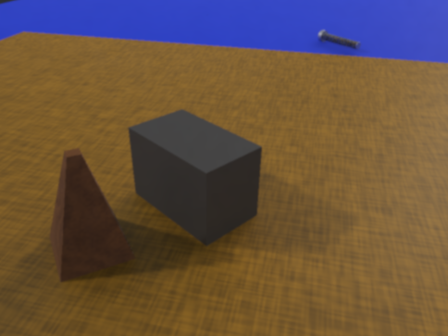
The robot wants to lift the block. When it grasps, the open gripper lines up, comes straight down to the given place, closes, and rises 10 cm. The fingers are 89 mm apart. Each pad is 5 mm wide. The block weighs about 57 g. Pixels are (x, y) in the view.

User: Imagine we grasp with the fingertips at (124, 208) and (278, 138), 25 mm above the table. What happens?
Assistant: It's held firmly, and lifts cleanly.
